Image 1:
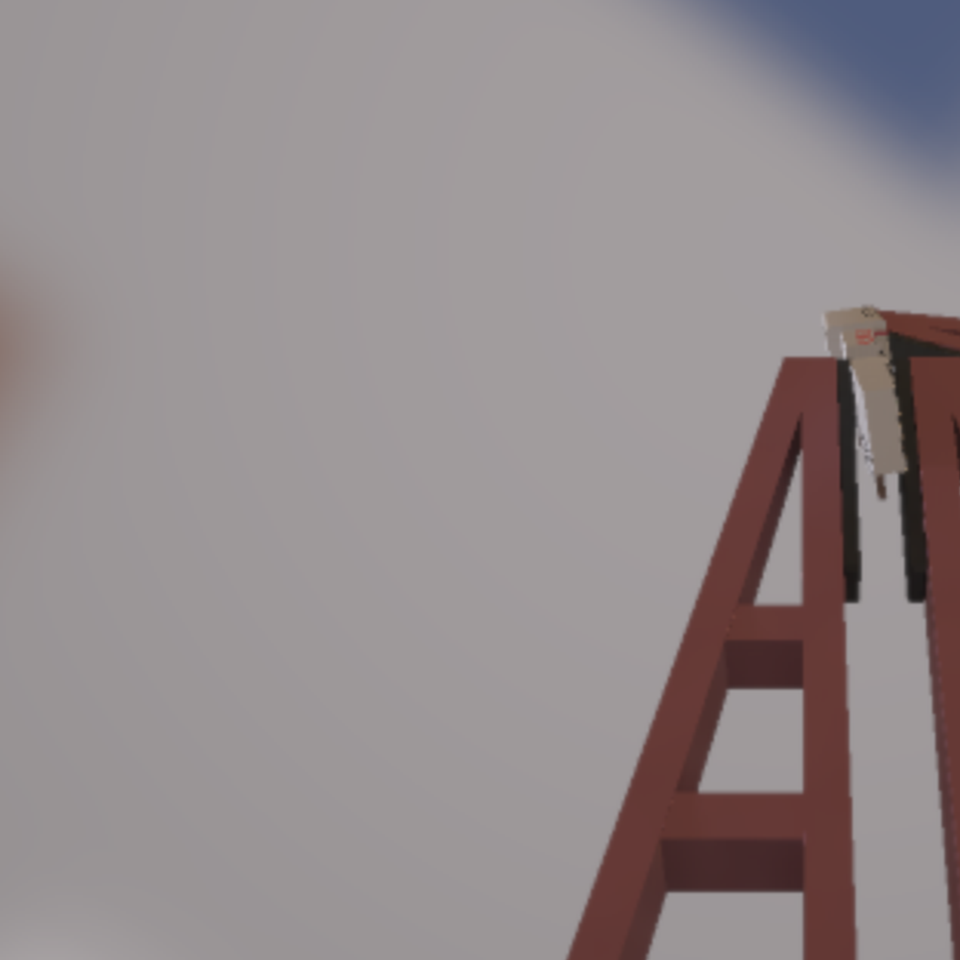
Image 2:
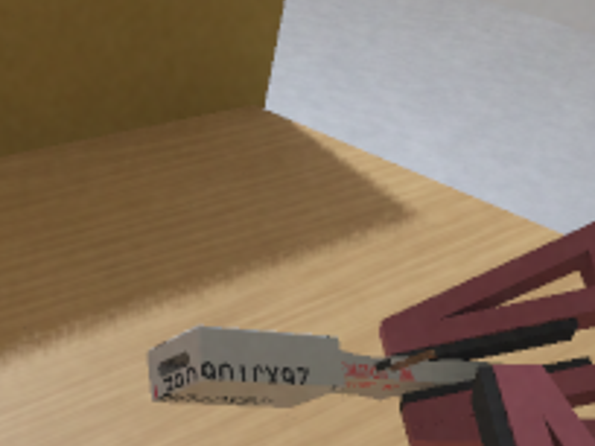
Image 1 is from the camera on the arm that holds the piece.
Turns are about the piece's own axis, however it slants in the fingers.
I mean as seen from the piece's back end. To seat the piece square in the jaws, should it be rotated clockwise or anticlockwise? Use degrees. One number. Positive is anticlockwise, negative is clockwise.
-8
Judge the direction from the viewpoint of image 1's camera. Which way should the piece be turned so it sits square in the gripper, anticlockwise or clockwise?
Clockwise
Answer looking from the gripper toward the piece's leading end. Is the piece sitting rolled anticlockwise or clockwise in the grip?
Anticlockwise
